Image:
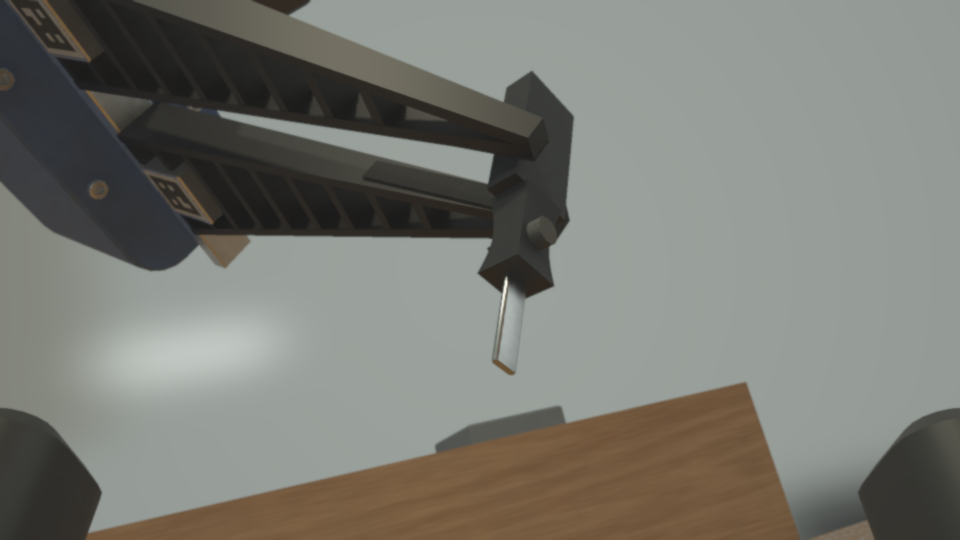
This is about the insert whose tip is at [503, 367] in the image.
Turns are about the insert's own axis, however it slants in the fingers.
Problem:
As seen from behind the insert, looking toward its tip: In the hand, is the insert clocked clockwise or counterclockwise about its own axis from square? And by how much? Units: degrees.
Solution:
26 degrees clockwise
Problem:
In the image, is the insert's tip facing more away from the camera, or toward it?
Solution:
toward
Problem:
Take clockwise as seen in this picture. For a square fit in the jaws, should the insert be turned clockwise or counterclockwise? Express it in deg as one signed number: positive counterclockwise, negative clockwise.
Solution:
-26
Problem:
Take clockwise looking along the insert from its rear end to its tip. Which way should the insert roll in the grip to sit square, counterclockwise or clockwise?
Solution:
counterclockwise
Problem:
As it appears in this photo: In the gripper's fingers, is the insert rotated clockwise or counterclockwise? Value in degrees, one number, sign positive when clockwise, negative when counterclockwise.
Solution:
-26
